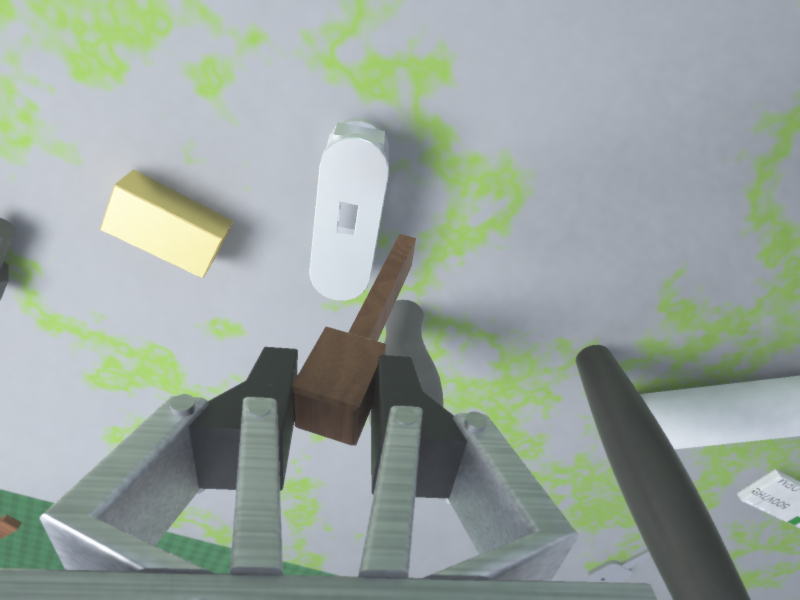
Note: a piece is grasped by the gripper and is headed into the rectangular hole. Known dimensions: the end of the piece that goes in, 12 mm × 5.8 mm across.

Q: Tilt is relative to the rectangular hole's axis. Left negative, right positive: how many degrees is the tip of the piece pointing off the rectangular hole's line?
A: 15.9°
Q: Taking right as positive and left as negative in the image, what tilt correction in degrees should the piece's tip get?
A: -15.9°
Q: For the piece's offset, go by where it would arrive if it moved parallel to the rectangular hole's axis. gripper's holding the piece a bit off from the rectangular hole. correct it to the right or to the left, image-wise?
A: to the left
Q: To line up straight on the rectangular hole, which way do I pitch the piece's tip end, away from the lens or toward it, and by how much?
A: Away from the lens, 9.5°
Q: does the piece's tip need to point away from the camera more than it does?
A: yes
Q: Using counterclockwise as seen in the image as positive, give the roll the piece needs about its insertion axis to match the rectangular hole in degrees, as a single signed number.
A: -3.2
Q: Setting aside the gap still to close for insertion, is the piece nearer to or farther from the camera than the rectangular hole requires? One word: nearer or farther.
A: nearer
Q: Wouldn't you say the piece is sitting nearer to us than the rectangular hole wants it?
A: Yes
